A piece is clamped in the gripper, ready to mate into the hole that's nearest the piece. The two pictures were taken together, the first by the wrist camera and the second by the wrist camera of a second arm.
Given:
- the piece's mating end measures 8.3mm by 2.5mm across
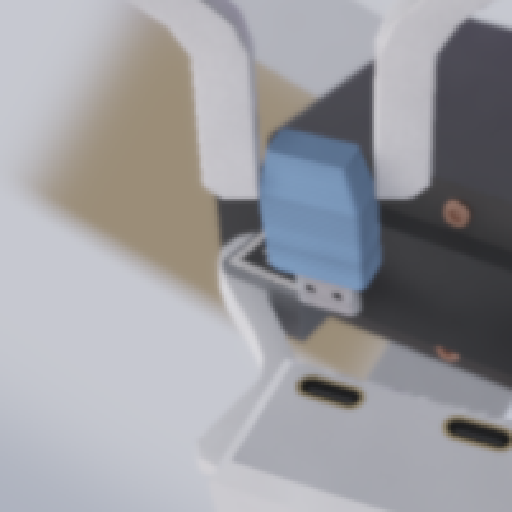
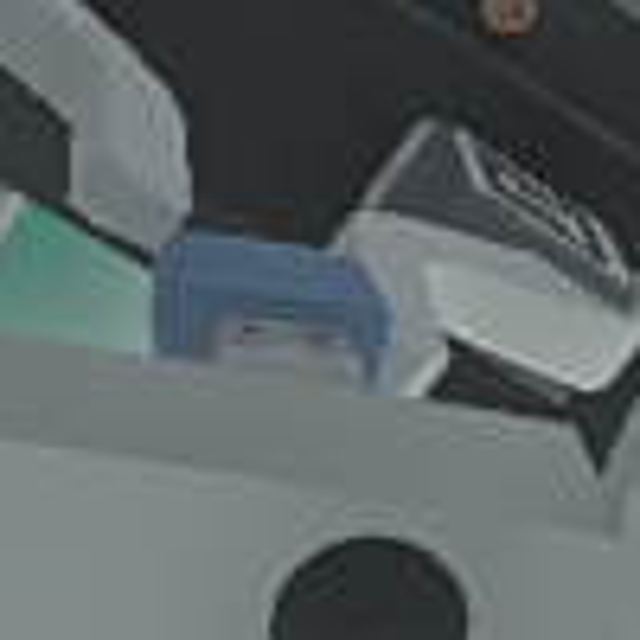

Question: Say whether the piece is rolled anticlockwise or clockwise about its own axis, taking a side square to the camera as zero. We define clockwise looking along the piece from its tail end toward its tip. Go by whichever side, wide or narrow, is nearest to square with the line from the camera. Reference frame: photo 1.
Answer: clockwise
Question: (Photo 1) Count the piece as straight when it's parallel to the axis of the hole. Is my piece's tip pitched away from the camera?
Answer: Yes.
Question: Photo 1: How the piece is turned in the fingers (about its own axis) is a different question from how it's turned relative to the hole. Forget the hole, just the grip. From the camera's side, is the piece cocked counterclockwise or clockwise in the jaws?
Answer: clockwise
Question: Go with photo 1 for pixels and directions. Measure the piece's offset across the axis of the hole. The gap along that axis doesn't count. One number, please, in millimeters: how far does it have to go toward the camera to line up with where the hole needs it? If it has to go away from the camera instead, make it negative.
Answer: -1.0 mm
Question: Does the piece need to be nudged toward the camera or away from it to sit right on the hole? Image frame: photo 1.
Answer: Away from it
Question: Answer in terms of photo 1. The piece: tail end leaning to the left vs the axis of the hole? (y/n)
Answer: yes
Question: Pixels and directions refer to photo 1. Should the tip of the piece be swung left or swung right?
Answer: It should be swung left.
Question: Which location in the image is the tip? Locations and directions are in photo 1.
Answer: (329, 303)
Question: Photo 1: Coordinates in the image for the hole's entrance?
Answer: (330, 391)
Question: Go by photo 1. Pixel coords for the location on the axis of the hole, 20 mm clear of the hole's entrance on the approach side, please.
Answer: (323, 285)
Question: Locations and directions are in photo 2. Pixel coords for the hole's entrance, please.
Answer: (336, 485)
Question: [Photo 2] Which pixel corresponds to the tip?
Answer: (285, 371)
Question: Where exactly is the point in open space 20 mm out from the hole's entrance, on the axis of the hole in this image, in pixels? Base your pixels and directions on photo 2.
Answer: (304, 351)
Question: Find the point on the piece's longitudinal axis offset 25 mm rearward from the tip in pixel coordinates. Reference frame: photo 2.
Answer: (251, 274)
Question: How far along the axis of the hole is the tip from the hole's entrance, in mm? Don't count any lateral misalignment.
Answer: 17.8 mm
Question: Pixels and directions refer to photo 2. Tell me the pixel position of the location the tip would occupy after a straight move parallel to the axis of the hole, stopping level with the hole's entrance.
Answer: (311, 493)
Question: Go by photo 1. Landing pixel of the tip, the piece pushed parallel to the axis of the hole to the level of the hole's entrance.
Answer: (335, 396)
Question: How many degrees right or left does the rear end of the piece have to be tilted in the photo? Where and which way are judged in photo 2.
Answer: 2° right.
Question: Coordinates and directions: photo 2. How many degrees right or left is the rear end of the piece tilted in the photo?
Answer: 2° left.
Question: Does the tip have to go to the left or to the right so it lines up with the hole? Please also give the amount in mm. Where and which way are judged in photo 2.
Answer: right, 1.2 mm
